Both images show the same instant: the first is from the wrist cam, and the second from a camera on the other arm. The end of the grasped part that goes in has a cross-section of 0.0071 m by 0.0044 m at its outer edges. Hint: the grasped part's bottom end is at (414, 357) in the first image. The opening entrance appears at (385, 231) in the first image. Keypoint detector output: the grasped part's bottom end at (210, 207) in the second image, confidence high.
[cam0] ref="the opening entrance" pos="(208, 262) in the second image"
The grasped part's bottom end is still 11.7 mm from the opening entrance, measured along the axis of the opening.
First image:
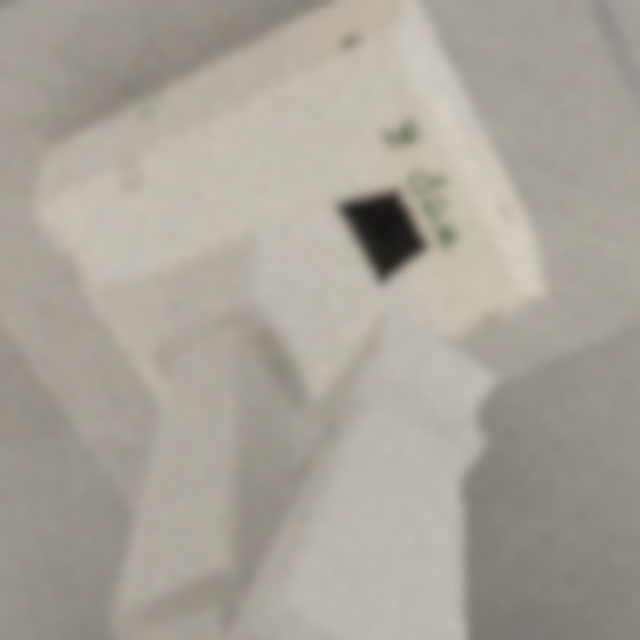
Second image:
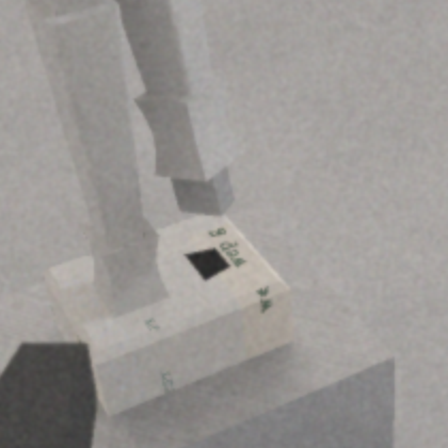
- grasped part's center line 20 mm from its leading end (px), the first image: (385, 480)
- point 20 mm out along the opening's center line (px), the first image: (394, 379)
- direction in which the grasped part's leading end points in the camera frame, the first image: [0.13, -0.51, 0.85]
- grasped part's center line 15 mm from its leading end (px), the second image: (182, 99)
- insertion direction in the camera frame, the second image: [0.07, 0.74, 0.67]
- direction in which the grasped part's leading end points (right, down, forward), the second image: [0.19, 0.82, 0.53]
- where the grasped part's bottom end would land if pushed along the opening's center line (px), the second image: (219, 276)
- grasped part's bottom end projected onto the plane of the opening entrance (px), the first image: (408, 273)
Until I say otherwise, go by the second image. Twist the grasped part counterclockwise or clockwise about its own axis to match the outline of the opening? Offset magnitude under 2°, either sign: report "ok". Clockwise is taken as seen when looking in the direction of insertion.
clockwise
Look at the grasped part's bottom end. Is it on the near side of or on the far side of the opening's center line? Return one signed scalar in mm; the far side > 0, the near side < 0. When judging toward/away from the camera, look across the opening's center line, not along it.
-3.4
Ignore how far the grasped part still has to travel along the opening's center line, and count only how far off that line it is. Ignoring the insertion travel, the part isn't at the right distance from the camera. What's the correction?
Move it farther from the camera.
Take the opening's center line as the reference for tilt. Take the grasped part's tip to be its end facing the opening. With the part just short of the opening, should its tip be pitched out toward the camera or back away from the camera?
Back away from the camera
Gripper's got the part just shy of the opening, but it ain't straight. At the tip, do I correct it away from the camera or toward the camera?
Away
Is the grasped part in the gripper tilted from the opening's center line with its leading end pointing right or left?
right
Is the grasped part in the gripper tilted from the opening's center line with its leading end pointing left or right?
right
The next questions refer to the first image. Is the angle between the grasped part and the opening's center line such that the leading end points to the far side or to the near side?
far side
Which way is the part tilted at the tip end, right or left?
Right
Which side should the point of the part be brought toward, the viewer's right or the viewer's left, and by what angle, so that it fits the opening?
The viewer's left, 6°
